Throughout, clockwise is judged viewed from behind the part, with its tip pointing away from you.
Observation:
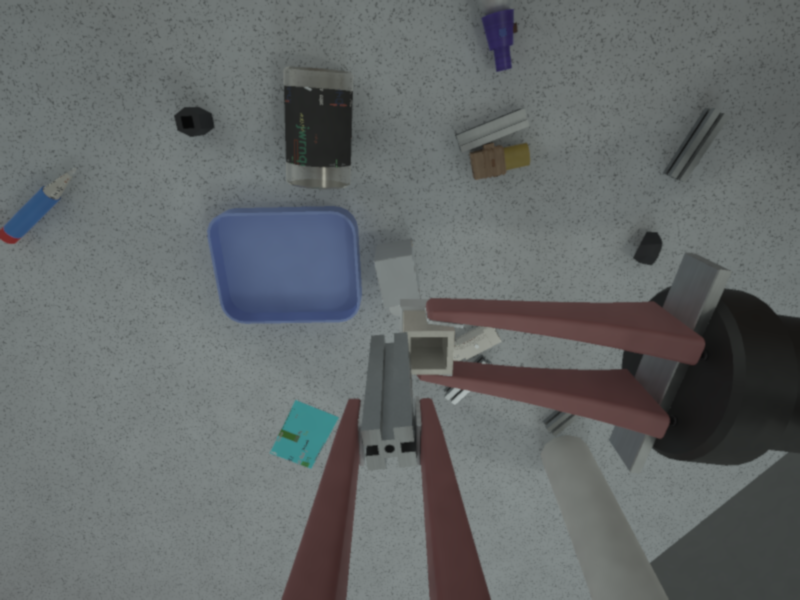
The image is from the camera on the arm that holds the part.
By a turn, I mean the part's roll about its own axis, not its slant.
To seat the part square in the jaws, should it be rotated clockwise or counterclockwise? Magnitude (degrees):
7° clockwise

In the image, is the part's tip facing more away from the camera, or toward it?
away
